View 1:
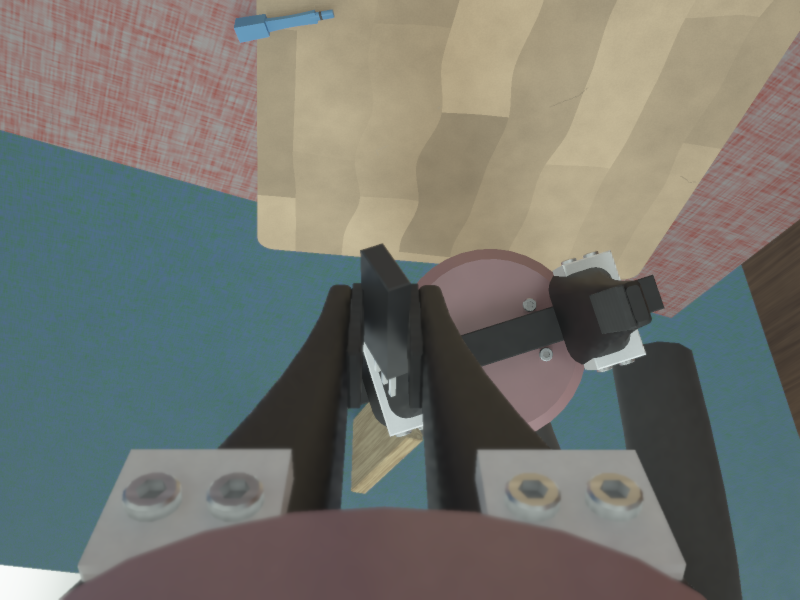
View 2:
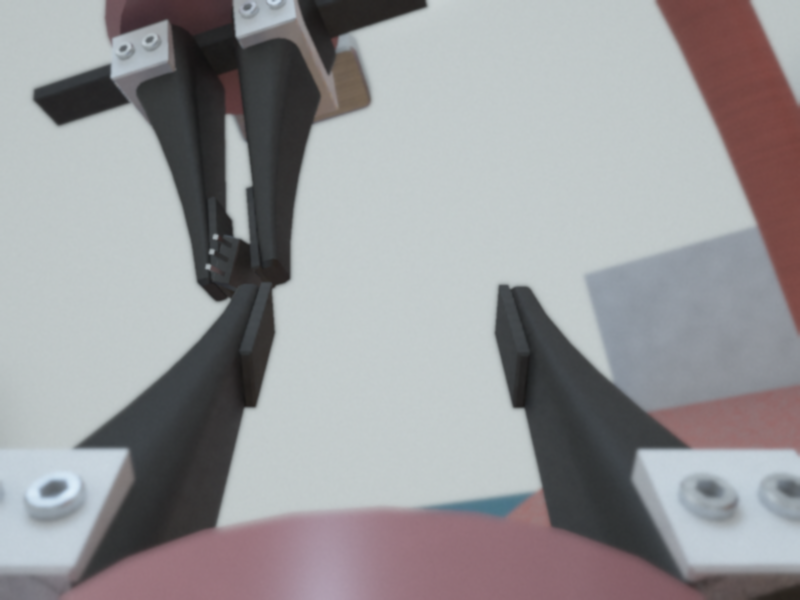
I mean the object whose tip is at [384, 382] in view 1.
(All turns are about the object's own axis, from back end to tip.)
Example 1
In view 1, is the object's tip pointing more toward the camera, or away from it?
away
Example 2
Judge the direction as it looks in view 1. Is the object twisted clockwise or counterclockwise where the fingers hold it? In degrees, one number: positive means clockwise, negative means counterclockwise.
-25.6
